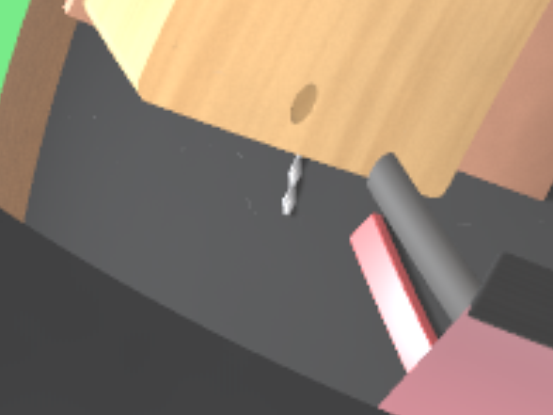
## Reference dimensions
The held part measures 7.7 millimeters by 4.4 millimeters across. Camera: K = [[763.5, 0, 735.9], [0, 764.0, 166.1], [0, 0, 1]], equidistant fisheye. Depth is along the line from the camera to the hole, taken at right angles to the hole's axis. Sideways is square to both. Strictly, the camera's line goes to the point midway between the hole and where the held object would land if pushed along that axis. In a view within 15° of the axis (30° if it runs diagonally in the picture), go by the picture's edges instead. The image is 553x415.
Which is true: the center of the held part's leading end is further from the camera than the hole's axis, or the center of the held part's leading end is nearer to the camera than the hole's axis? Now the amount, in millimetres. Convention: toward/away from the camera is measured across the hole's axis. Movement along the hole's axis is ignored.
0.8 mm nearer
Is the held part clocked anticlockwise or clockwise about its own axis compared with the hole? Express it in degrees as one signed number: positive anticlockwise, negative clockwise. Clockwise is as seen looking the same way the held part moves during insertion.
12.5
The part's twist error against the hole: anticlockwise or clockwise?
The twist error is anticlockwise.
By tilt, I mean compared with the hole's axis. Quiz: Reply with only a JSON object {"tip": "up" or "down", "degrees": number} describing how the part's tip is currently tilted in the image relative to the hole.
{"tip": "up", "degrees": 14.4}
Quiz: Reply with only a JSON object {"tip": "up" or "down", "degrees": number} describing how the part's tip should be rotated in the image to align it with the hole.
{"tip": "down", "degrees": 14.4}
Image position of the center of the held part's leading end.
(381, 171)
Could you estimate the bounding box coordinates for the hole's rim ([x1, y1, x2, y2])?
[290, 84, 317, 124]
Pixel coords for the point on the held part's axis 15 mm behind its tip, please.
(423, 237)
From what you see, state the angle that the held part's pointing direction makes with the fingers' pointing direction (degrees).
53.2
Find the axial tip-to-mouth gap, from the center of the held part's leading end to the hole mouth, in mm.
29.3
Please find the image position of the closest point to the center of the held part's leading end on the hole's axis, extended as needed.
(385, 172)
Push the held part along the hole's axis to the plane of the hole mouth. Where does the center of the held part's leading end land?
(300, 102)
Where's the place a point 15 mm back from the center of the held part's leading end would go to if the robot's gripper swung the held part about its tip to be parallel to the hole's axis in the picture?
(436, 215)
